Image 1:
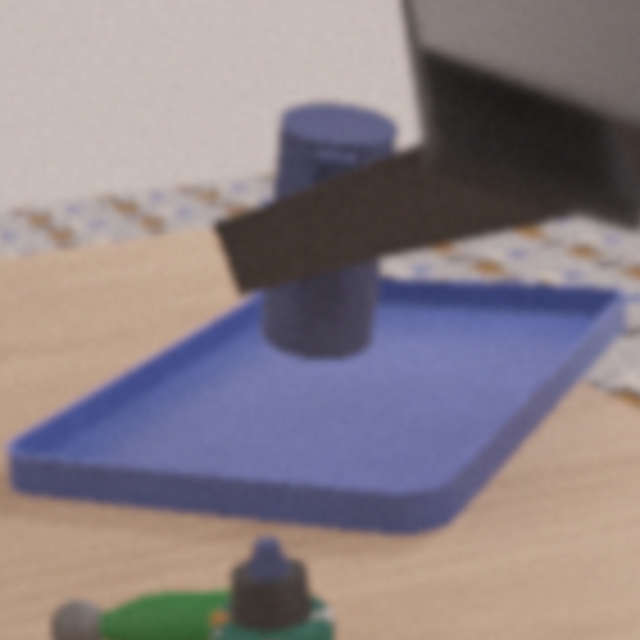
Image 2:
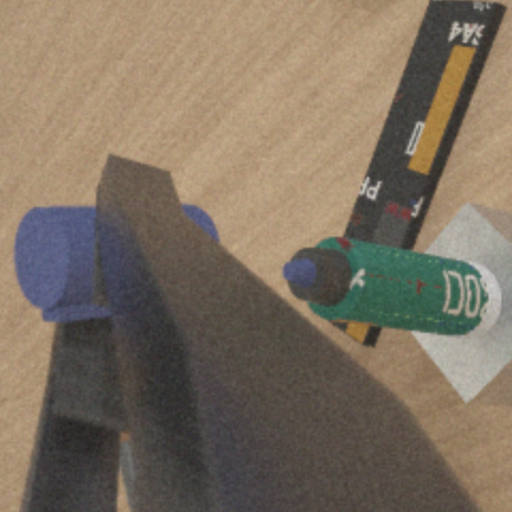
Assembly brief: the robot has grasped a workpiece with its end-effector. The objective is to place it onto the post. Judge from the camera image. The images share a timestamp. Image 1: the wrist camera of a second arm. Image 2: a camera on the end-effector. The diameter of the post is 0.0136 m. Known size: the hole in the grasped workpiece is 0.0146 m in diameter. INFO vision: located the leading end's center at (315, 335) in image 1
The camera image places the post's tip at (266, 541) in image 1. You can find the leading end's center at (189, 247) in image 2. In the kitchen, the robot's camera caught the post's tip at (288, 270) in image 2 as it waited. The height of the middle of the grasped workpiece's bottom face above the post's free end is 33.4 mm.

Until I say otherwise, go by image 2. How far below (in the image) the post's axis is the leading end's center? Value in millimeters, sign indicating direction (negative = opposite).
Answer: -1.4
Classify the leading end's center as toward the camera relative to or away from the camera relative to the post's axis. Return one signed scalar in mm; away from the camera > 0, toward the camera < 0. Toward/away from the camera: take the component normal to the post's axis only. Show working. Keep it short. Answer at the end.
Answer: Image 2: leading end at (189, 247), post at (288, 270)
Image 1: leading end at (315, 335), post at (266, 541)
Let g be the gap along the axis, d the offset away from image 2's camera, and s the offset downward in image 2
s ≈ -1.4 mm
In image 2 it looks 18.9 mm out along the axis: 0.76 g + 0.65 d = 18.9
In image 1 it looks 9.7 mm across the axis (right is positive): -0.97 d - 0.25 s = 9.7
Solving: g = 33.1 mm, d = -9.6 mm
Final answer: -9.6
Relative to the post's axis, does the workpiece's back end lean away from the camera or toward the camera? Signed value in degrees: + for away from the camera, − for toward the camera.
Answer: -11
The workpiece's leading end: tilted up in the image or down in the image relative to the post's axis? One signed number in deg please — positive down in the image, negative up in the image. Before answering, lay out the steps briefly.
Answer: Leading end at (189, 247)
30 mm back along its center line: (61, 256)
If it were straight, that would be at (48, 224)
The difference has a component of 29.0 px down in the image
At about 5.75 px/mm, that's 29.0 / 5.75 = 5.0 mm
Its back end leans asin(5.0 / 30) = 10° that way, so its leading end points up in the image
Final answer: -10
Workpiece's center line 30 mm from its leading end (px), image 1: (335, 151)
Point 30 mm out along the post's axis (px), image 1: (252, 359)
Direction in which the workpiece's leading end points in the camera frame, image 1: [-0.08, 0.89, 0.45]
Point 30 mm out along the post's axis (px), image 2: (176, 252)
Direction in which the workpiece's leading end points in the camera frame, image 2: [0.81, 0.00, 0.58]
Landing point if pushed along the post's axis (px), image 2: (319, 269)
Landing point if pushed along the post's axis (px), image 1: (329, 539)
